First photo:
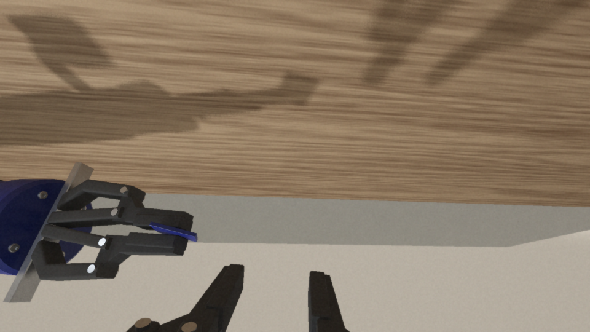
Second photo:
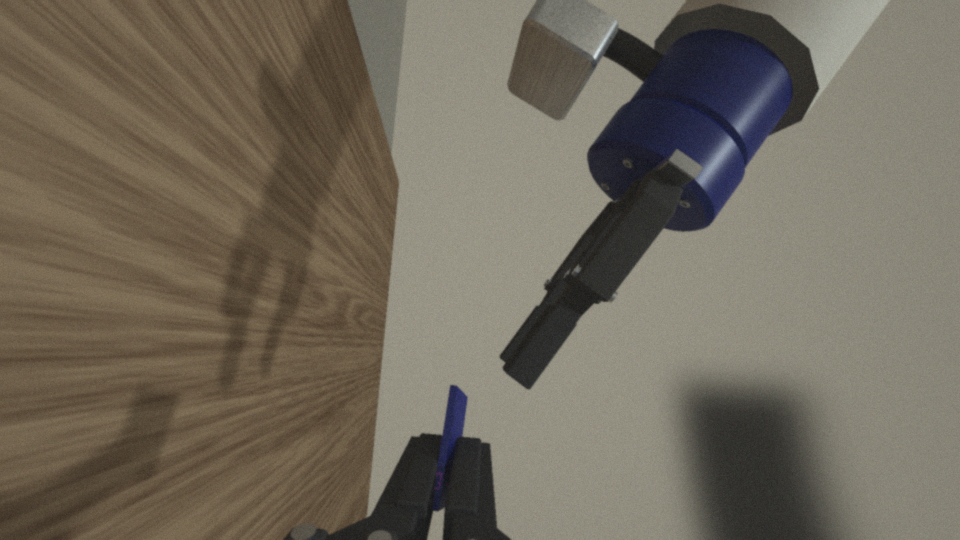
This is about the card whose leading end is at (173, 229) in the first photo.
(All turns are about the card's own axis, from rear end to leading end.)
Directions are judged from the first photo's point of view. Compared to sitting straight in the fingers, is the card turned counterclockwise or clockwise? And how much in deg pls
Clockwise, 6°
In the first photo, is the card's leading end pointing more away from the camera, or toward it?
Toward
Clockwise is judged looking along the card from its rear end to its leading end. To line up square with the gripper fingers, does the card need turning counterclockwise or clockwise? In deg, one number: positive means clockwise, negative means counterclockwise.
6
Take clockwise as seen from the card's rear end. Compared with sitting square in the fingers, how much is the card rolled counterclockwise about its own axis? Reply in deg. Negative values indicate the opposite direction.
6
